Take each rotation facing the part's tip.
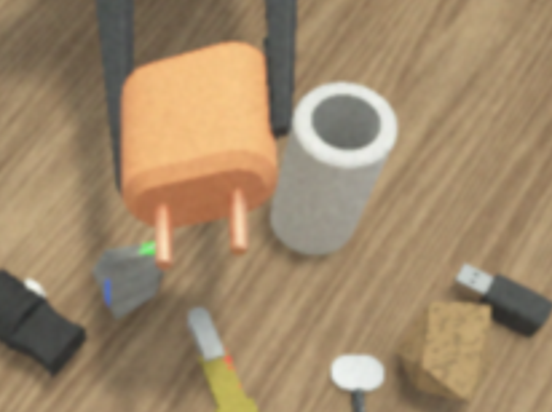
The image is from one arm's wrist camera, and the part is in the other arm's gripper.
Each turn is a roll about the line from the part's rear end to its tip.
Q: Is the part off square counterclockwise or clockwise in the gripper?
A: Clockwise
